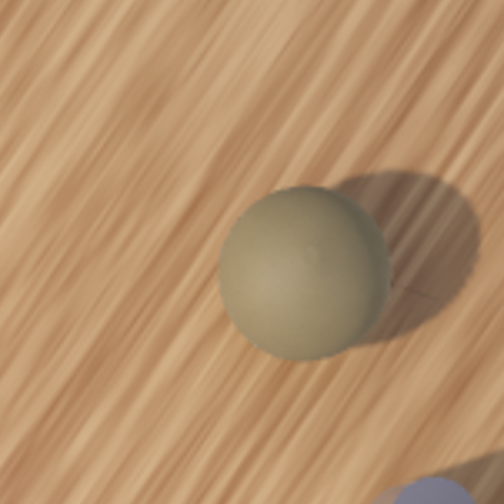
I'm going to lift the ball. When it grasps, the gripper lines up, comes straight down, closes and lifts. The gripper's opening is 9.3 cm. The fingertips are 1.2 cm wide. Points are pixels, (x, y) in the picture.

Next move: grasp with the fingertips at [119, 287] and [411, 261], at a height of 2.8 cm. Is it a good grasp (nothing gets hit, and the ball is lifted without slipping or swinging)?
Yes
